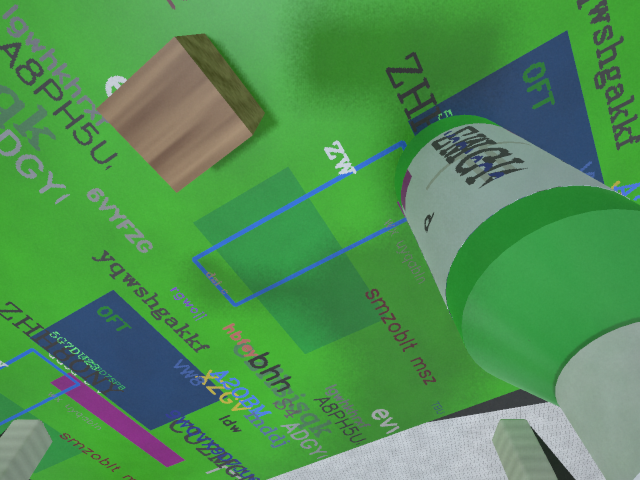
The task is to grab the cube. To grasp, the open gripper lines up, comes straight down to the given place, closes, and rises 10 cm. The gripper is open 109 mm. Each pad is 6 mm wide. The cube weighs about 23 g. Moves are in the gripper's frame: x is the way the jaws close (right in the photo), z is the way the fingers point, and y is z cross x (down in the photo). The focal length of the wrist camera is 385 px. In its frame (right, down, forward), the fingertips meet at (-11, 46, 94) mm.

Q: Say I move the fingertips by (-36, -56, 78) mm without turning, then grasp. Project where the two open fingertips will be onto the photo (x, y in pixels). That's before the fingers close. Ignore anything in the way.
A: (22, 120) and (338, 123)

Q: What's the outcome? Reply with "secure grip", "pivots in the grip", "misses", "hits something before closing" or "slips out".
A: secure grip

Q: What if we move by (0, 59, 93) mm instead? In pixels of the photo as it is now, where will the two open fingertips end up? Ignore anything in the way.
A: (192, 337) and (398, 337)
